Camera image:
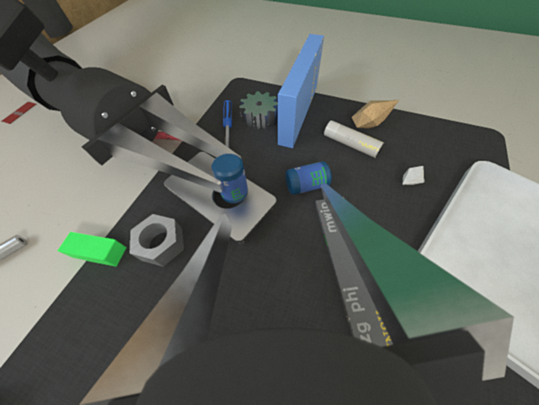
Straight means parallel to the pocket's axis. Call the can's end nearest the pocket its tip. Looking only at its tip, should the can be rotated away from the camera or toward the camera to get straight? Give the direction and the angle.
Away from the camera, 3°
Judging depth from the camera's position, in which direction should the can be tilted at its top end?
Toward the camera's position
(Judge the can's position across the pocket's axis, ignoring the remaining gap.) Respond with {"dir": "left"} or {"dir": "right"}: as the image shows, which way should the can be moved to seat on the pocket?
{"dir": "left"}
